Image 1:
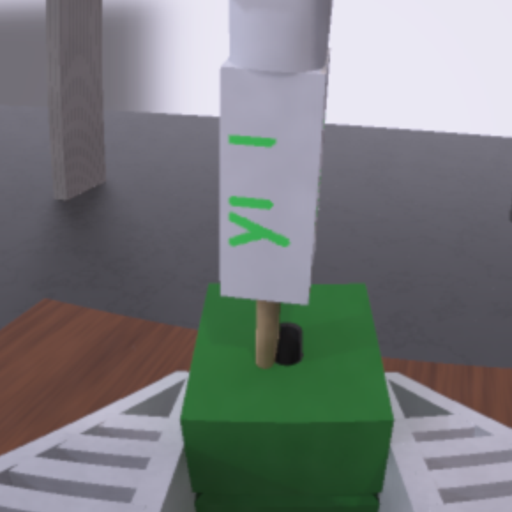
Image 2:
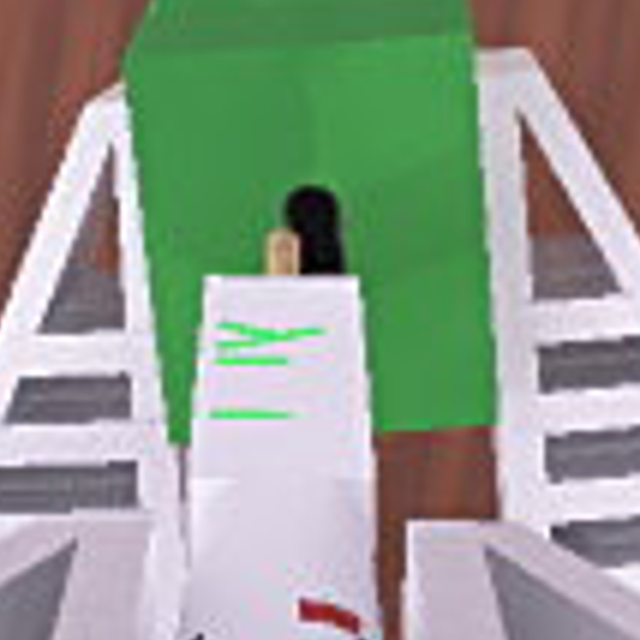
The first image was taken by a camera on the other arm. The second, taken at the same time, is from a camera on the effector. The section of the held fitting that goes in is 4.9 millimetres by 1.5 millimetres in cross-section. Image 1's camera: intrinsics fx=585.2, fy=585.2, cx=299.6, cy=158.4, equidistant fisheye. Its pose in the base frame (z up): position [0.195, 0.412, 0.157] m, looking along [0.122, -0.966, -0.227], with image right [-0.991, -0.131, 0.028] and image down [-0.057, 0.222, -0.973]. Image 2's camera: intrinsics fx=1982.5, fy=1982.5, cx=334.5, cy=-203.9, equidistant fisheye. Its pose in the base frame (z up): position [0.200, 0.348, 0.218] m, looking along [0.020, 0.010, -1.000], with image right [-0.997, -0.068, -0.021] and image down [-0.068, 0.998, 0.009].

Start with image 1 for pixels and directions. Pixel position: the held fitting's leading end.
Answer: [267, 349]
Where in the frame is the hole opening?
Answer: [287, 343]
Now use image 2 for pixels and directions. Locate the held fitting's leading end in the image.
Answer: [282, 277]
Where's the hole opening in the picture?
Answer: [315, 248]
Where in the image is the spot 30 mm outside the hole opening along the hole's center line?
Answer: [279, 581]
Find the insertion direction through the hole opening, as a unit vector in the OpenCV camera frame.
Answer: [0.03, -0.13, 0.99]
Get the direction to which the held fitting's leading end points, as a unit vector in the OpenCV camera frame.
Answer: [-0.02, -0.18, 0.98]
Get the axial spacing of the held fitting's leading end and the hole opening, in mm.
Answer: 0.2
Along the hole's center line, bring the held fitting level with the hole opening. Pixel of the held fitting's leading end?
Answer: [282, 275]
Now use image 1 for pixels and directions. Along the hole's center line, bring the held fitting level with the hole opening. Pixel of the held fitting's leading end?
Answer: [267, 351]
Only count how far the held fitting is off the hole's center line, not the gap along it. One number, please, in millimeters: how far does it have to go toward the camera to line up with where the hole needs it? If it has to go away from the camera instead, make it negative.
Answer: -1.2 mm
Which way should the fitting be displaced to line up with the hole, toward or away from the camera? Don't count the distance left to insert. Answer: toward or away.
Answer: away
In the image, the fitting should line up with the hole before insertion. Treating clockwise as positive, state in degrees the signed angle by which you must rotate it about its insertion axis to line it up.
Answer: -6°
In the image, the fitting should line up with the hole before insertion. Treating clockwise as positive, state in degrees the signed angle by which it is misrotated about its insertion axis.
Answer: +6°
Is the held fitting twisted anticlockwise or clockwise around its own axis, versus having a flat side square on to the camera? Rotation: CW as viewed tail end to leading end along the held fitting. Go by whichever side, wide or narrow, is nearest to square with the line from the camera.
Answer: clockwise
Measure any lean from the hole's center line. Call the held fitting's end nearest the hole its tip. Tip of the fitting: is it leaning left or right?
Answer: Left.
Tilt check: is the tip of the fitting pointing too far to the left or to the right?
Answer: left
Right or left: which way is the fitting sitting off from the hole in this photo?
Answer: left
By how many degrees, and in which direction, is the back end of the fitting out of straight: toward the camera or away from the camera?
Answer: 3°, toward the camera
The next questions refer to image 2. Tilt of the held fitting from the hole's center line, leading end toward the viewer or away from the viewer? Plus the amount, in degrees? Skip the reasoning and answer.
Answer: 3° toward
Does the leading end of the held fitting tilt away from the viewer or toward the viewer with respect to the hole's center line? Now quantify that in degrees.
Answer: 3° toward
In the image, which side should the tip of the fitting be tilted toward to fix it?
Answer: Right
